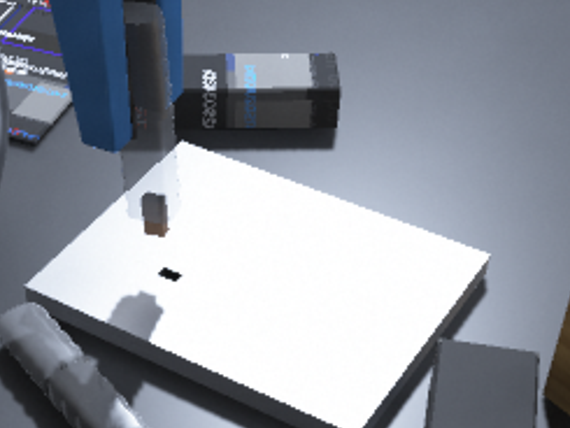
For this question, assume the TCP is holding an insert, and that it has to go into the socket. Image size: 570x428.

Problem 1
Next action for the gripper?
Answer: Swing the insert's upper end 4.4° right and 2.5° to the near side, pivoting on its leading end. Turn it 9.7° clockwise, as seen from its upper end. Move the insert 2.6 mm right and 2.0 mm to the near side. Then slide it straight in.
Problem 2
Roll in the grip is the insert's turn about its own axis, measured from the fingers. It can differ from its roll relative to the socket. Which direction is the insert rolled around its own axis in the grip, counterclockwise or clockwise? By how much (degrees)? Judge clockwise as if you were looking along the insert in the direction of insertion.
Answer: Unclear from this view: probably between 9.0° clockwise and 30.0° counterclockwise. A closer look or another angle would help.
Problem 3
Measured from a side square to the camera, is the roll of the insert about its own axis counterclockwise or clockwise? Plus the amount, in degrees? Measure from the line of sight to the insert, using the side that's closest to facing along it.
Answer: Unclear from this view: somewhere between 57.0° clockwise and 18.0° clockwise. I'd look again from closer, or from another side.
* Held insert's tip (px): (157, 232)
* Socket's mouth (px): (170, 274)
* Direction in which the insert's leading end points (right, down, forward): [0.10, 0.73, 0.68]
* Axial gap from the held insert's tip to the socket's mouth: 9.7 mm
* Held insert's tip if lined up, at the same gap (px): (169, 238)
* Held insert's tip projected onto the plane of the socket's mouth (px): (157, 268)
